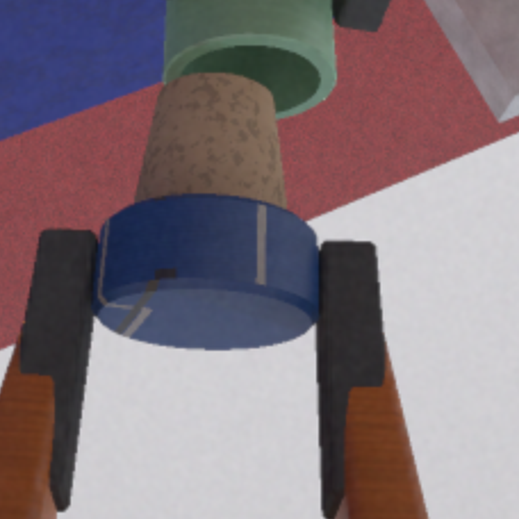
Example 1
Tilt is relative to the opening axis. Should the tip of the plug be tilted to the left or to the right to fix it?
The tip should be tilted to the left.
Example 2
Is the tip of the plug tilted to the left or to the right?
The tip is tilted to the right.
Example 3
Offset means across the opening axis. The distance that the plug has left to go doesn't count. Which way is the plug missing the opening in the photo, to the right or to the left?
It's missing it to the left.
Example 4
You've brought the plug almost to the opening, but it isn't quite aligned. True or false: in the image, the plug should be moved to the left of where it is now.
False
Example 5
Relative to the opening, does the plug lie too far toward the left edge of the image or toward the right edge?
It lies too far toward the left edge.
